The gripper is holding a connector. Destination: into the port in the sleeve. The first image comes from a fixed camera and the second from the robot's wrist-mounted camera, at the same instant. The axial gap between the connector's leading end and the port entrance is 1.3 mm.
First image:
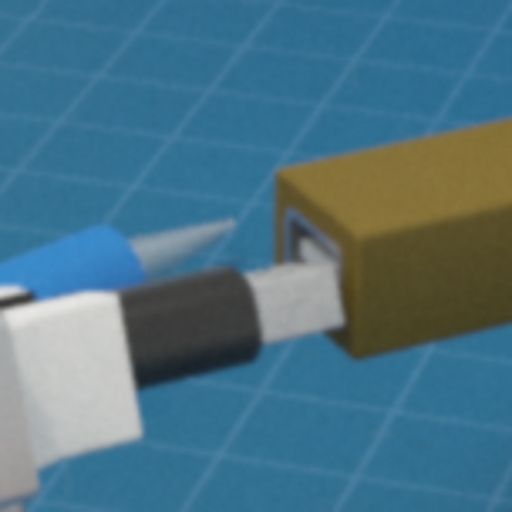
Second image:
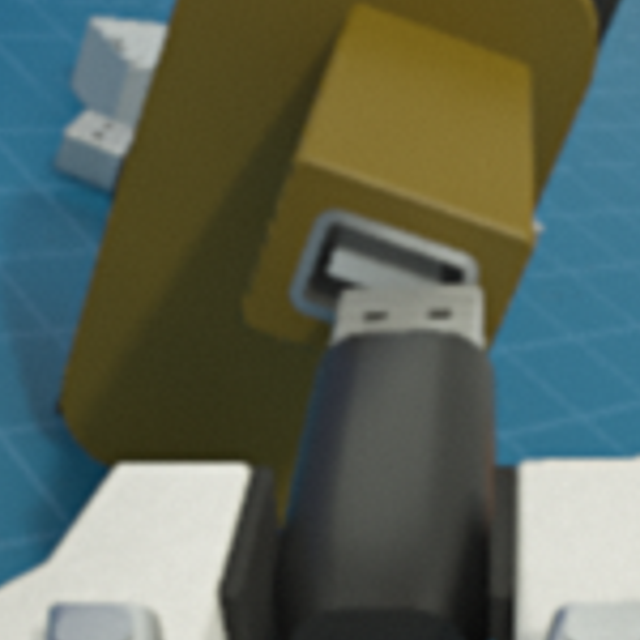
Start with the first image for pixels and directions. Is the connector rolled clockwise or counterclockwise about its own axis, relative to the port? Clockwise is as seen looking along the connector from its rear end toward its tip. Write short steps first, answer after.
Across its tip, its midline runs from (312, 263) to (324, 324)
Matched to the port, that would run from (318, 266) to (318, 322)
So it's rolled about 23° counterclockwise
So: counterclockwise

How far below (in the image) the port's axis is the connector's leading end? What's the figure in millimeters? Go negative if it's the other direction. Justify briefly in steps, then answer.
Tip at (318, 294), port at (313, 264)
Gap along the axis ≈ 1.3 mm
Pushed straight in, it lands at (327, 292)
Its miss has a component of 30.3 px down in the image
Scale that way ≈ 7.96 px/mm
Offset = 30.3 / 7.96 = 3.8 mm
So: 3.8

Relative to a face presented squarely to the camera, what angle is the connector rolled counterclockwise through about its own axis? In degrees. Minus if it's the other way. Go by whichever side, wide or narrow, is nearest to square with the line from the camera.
-7

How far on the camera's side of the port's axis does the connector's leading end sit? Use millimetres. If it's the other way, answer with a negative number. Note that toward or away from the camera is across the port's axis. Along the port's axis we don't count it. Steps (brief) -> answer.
The first image: tip at (318, 294), port at (313, 264)
The second image: tip at (413, 325), port at (383, 284)
Let g be the gap along the axis, d the offset away from the first image's camera, and s the offset downward in the first image
s ≈ 3.8 mm
In the first image it looks 0.3 mm out along the axis: 0.91 g + 0.42 d = 0.3
In the second image it looks 3.3 mm across the axis (right is positive): -0.94 d + 0.33 s = 3.3
Solving: g = 1.3 mm, d = -2.2 mm
So: 2.2

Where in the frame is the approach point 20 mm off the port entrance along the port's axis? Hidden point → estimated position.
(172, 296)

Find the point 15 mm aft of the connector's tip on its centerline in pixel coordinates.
(213, 319)

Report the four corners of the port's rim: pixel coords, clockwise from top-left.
(289, 214), (338, 254), (338, 315), (289, 273)

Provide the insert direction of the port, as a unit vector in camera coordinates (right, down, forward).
[0.91, -0.15, 0.40]

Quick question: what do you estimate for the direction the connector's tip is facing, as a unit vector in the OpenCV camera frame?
[0.90, -0.15, 0.41]

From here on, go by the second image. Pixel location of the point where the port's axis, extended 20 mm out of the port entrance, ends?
(364, 396)

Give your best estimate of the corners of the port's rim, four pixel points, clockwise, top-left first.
(330, 219), (468, 268), (435, 346), (300, 299)

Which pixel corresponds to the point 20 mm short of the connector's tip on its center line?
(401, 444)

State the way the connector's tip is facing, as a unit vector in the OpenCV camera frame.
[-0.03, -0.42, 0.91]

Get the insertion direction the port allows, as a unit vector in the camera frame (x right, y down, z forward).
[-0.02, -0.42, 0.91]

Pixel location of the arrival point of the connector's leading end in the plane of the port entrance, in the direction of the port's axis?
(414, 318)

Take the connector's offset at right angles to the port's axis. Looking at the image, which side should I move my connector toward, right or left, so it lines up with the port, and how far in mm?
Left, 3.2 mm

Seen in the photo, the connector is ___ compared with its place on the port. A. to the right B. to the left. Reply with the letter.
A

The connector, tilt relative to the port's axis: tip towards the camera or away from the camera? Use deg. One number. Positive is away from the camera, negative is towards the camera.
0
